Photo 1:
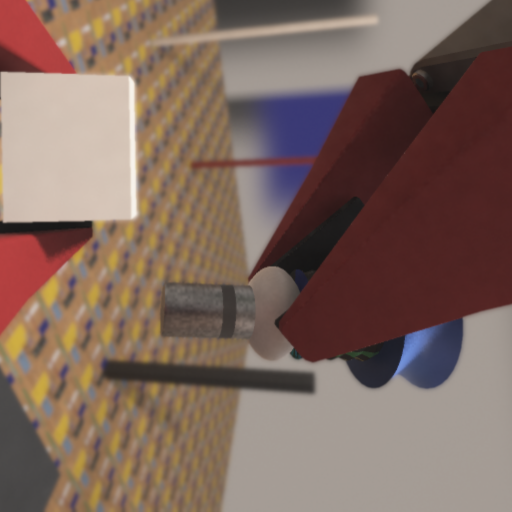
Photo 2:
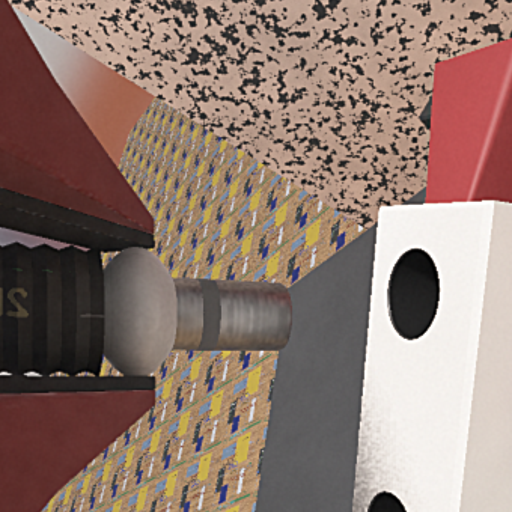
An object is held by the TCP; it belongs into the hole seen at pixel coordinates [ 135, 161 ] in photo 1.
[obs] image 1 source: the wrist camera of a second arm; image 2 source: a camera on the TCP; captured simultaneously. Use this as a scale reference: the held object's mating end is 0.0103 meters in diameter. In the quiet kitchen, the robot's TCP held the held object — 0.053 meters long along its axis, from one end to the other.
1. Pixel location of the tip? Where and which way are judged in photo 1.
(162, 309)
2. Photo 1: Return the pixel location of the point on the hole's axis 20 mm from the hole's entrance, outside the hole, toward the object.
(247, 161)
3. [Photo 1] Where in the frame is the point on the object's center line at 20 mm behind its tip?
(264, 312)
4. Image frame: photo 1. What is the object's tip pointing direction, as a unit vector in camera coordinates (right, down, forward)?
[-0.98, -0.07, -0.18]
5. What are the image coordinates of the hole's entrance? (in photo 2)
(411, 294)
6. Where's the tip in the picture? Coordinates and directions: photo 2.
(280, 317)
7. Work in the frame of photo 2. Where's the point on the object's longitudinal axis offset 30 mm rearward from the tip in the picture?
(69, 311)
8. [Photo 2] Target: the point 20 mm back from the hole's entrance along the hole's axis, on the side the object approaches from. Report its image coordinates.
(257, 284)
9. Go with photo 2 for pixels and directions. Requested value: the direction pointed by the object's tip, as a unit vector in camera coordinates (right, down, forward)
[0.92, -0.01, 0.40]
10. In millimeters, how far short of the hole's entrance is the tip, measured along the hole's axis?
4.5 mm
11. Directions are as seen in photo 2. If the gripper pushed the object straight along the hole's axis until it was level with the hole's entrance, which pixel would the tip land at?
(307, 318)
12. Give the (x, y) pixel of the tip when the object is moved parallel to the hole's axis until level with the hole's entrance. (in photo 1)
(138, 310)
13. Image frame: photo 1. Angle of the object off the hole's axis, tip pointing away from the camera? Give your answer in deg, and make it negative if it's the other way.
-1
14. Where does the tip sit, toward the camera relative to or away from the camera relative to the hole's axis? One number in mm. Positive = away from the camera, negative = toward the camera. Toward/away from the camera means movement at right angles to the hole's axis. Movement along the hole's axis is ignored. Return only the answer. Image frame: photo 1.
7.4
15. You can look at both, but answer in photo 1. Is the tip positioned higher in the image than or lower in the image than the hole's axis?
Lower
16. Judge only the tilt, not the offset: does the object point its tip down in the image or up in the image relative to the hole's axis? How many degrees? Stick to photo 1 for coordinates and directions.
Up, 5°
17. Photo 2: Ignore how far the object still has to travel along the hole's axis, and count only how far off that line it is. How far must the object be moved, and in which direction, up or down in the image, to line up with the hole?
3.9 mm up
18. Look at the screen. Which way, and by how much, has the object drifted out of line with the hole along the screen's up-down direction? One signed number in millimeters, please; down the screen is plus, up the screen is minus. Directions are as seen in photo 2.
+3.9 mm
